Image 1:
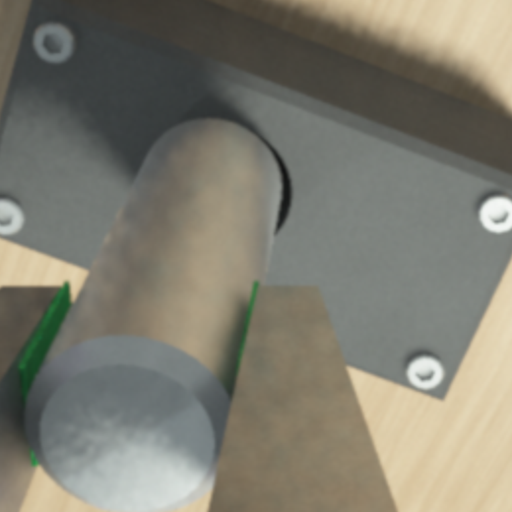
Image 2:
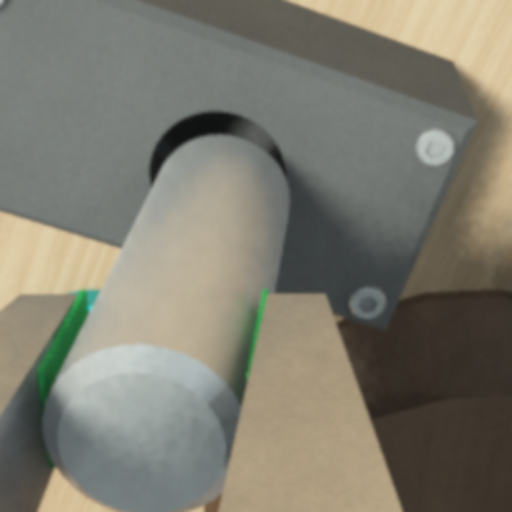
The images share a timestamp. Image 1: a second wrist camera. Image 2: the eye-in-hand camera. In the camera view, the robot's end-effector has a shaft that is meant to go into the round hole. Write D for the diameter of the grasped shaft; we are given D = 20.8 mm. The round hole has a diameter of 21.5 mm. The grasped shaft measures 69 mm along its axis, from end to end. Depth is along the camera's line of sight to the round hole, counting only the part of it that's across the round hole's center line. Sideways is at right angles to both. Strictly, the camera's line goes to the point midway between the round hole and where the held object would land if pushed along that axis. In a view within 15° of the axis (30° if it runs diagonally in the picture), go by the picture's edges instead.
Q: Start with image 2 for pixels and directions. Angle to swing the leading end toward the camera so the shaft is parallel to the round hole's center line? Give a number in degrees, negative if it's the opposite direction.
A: 1.2
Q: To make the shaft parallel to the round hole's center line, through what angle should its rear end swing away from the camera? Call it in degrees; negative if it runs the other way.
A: 1.2
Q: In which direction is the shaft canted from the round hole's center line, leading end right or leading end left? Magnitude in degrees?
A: Right, 3.4°
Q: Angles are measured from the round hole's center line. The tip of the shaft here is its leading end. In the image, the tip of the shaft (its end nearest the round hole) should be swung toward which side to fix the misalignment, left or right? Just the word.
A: left
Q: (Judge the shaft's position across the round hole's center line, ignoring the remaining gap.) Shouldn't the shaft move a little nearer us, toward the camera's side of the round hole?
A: Yes
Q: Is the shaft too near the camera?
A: No
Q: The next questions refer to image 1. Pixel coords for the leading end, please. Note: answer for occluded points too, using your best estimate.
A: (213, 180)
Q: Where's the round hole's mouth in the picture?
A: (222, 190)
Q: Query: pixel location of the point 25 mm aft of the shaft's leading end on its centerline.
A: (190, 249)
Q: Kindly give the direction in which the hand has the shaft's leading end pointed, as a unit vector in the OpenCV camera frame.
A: [0.00, -0.40, 0.92]
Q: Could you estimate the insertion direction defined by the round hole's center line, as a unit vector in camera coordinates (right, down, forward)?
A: [0.05, -0.37, 0.93]
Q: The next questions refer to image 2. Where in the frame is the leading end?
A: (224, 194)
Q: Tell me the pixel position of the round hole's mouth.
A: (218, 175)
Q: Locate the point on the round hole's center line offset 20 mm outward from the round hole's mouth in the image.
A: (208, 229)
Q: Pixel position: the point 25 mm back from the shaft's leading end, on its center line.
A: (202, 261)
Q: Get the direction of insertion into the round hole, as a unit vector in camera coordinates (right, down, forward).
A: [-0.05, -0.43, 0.90]
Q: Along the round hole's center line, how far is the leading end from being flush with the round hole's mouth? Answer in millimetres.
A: 2.0 mm
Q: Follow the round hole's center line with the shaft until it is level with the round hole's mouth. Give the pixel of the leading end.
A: (225, 189)
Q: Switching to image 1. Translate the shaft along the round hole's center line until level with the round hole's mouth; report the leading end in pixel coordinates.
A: (215, 175)
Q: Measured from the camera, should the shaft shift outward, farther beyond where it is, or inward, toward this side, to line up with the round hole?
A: Outward
